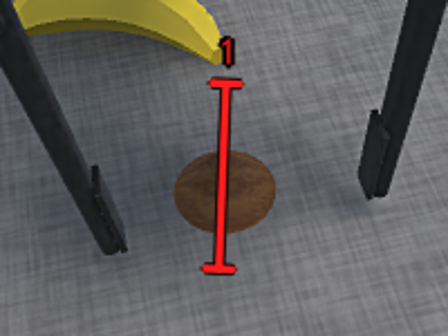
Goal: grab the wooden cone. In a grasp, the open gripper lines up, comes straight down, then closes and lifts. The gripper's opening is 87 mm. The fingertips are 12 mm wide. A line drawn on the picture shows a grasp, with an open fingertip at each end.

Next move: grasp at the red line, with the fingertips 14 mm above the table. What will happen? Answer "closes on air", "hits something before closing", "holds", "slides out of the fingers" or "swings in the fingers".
slides out of the fingers
